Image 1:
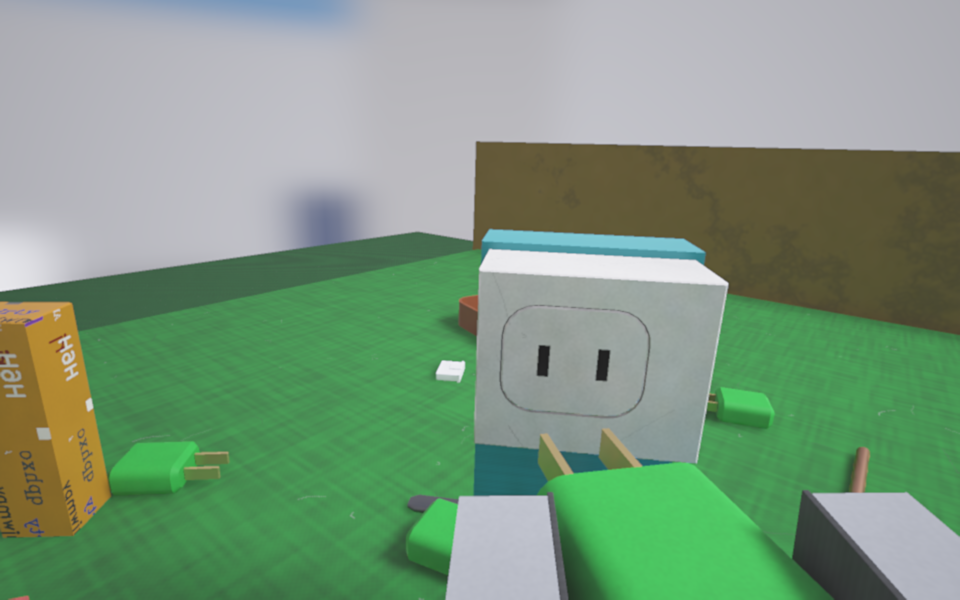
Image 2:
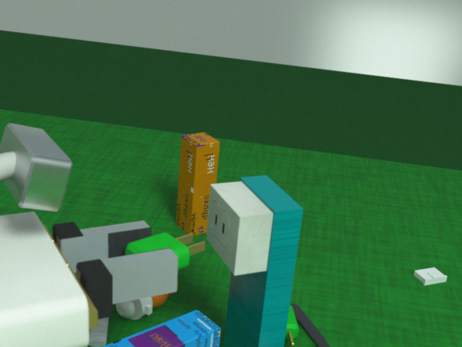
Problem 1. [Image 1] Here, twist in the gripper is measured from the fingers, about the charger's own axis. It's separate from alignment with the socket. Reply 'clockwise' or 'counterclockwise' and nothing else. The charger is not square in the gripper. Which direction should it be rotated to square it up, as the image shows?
counterclockwise
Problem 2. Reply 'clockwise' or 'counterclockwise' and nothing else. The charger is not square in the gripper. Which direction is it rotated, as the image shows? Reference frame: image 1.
clockwise
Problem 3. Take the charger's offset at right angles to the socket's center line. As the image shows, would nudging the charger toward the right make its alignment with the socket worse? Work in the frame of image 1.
No
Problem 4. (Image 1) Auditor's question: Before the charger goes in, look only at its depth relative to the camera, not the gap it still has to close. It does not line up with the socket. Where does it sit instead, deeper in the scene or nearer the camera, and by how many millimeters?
Deeper in the scene, 11.0 mm
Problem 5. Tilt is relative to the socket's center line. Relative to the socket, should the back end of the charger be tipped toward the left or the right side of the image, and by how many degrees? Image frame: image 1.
Toward the left side, 18.5 degrees
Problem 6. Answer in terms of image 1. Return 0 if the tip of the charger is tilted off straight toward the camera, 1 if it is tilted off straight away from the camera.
0
